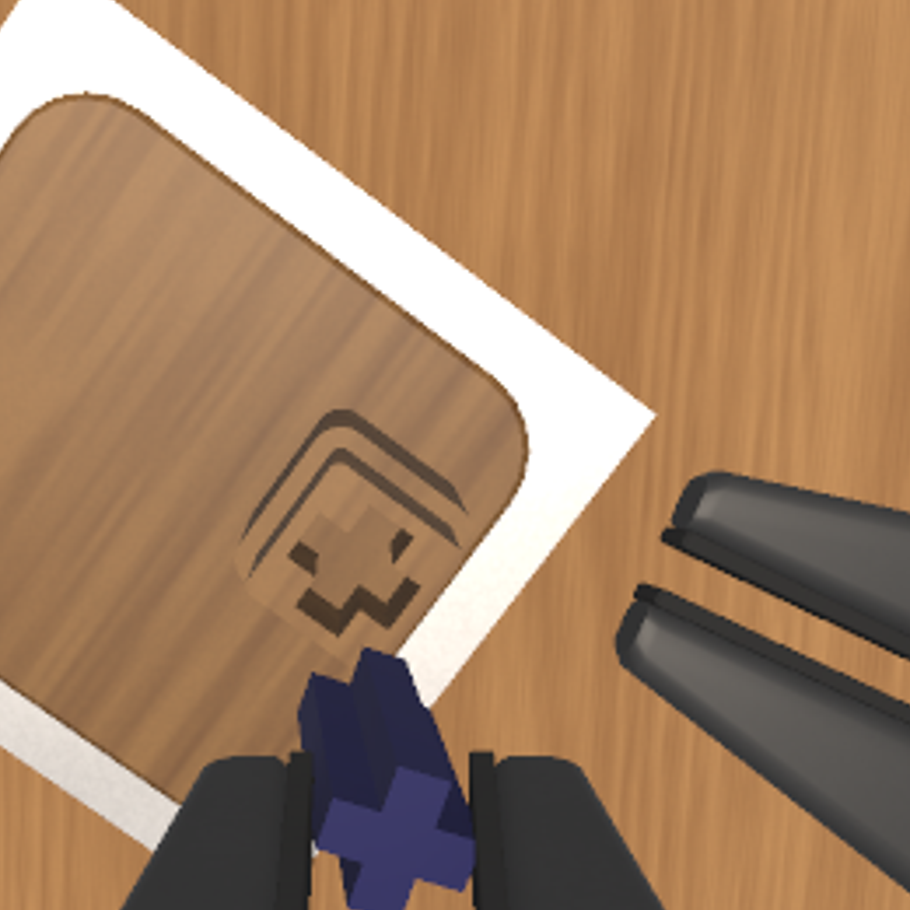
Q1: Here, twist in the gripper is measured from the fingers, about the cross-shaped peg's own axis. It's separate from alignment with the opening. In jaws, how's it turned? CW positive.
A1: +19°

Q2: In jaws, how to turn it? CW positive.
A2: -19°

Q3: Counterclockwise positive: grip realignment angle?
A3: +19°

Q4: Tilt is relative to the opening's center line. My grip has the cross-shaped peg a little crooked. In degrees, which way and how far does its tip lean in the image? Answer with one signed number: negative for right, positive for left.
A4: 4°

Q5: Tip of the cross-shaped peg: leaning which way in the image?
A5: Left

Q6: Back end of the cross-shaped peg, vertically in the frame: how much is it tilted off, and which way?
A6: 3°, down

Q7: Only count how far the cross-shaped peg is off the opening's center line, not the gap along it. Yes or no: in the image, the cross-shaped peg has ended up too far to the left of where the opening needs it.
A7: No

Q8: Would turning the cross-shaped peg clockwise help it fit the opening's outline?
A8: Yes.

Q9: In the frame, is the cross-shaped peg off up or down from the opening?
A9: down

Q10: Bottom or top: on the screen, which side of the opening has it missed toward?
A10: bottom
